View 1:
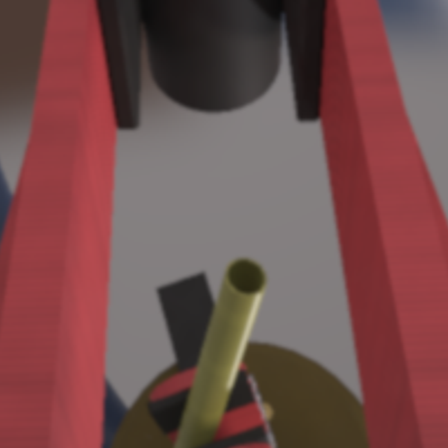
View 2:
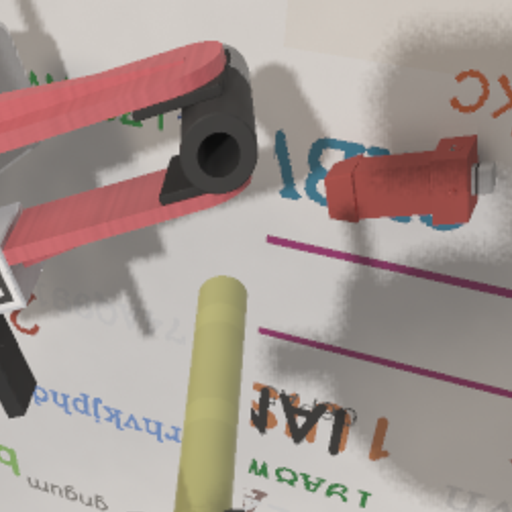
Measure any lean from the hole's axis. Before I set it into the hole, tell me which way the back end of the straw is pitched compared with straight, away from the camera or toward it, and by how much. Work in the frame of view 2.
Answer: Away from the camera by 12°

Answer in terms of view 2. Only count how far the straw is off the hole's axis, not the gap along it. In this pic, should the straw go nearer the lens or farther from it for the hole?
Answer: Farther

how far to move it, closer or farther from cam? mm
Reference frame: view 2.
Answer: farther, 3 mm

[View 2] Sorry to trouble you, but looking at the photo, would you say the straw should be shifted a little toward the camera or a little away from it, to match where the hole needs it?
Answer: away

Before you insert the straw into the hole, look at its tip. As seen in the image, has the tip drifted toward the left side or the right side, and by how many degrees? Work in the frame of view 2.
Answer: The right side, 5 degrees
